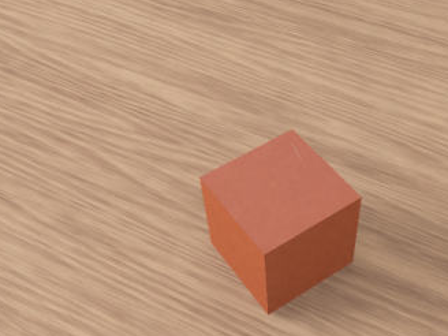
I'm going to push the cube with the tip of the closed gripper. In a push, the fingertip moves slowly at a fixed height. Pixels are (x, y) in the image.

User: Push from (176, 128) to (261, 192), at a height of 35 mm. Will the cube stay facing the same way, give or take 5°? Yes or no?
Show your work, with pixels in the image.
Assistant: In the image, it goes mostly right.
The center of mass is at (280, 221). Projected to the push's height, it's at (279, 205).
The push's line passes through the center of mass.
Pushing right, through the center of mass, slides it with almost no turn.
Answer: Yes
